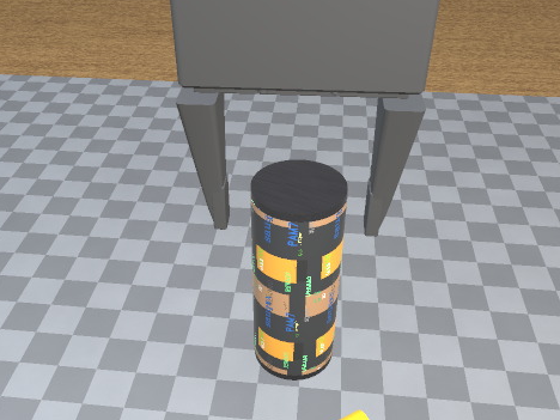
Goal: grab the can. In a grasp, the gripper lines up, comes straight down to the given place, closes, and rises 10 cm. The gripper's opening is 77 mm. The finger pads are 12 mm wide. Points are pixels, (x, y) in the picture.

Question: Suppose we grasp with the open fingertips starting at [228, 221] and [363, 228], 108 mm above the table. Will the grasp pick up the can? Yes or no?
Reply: Yes
